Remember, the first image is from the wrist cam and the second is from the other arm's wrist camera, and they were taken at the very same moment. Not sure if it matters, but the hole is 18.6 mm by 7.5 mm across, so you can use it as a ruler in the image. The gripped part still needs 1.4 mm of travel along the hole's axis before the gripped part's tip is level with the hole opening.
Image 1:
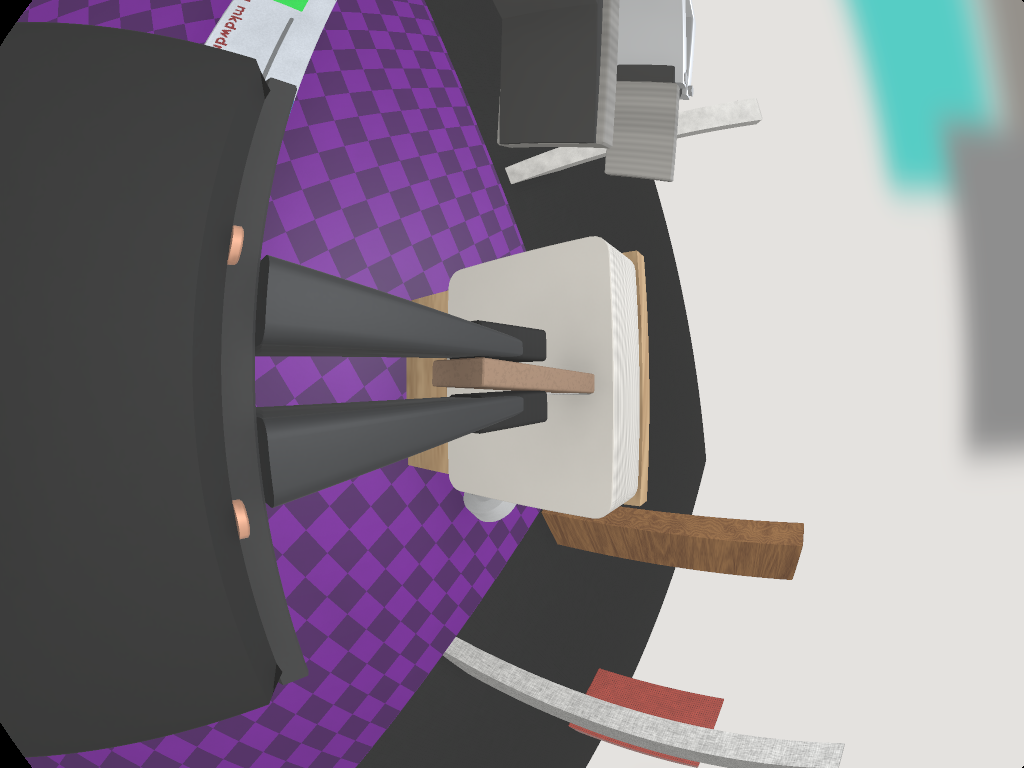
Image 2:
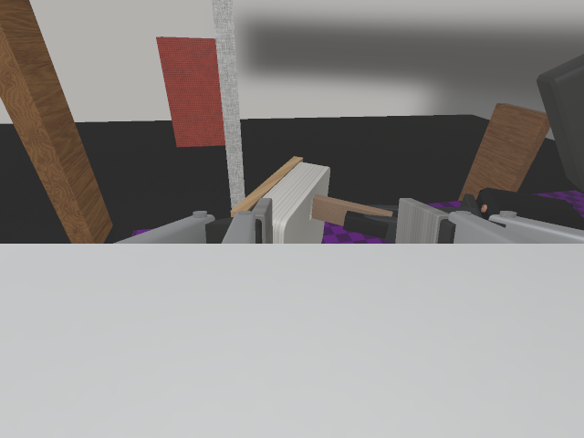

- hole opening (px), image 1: [568, 384]
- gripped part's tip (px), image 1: [572, 383]
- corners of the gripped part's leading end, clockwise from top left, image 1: [550, 374], [595, 373], [594, 393], [550, 392]
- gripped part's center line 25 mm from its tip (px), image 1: [529, 379]
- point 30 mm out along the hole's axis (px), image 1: [516, 383]
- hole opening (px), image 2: [311, 208]
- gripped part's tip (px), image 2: [313, 206]
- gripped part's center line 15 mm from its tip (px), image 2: [333, 210]
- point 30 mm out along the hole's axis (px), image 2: [351, 217]
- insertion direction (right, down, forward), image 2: [-0.93, -0.23, 0.30]
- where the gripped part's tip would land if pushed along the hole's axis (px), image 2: [311, 205]
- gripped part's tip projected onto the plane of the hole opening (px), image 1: [574, 383]
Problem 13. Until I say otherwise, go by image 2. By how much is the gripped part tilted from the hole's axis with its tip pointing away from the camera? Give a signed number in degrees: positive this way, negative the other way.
2
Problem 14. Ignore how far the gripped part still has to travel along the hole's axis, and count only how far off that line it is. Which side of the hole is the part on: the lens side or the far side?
the lens side
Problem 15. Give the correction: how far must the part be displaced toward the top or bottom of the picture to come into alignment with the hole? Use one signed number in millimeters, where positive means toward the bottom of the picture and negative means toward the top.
+1.9 mm
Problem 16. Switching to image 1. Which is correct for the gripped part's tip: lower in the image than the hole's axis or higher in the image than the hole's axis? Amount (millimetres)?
higher, 0.3 mm
